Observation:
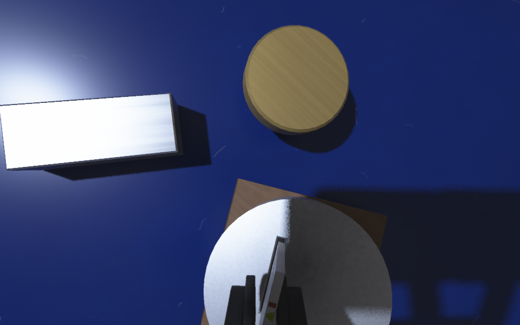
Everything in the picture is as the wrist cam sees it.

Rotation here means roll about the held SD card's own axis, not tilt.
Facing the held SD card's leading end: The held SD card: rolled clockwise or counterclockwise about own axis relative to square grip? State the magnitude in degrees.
Counterclockwise, 14 deg

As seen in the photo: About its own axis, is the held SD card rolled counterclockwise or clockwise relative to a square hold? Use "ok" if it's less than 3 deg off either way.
Clockwise

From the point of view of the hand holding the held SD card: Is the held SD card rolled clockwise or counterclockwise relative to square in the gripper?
Clockwise

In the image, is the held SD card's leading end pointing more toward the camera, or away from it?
Away
